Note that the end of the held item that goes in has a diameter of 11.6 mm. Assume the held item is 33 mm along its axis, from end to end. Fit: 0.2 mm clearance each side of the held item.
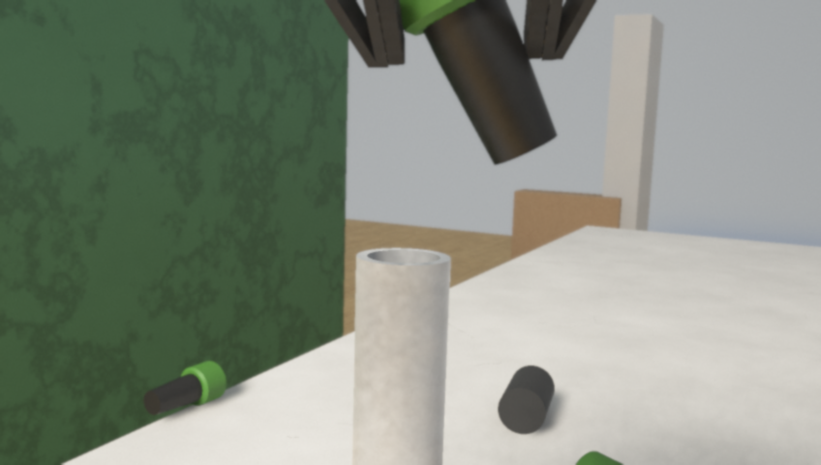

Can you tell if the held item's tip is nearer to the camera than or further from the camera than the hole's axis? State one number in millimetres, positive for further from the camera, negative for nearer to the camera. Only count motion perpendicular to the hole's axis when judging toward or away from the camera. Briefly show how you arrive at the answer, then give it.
Lower end at [525, 149], hole at [403, 256]
Gap along the axis ≈ 18.4 mm
Pushed straight in, it lands at [518, 280]
Its miss has a component of 18.5 px nearer to the camera
Scale that way ≈ 1.26 px/mm
Offset = 18.5 / 1.26 = 14.7 mm
Final answer: -14.7
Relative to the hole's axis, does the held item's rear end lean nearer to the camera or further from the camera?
Nearer
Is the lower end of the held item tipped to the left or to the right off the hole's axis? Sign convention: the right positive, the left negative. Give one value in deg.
27
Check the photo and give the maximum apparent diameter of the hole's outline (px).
73 px
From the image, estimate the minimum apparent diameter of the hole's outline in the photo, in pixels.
13 px
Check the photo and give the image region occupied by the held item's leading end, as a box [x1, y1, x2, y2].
[494, 134, 557, 164]
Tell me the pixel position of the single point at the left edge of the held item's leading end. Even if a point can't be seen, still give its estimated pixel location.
[493, 164]
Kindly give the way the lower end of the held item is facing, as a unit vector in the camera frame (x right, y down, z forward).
[0.44, 0.89, 0.14]
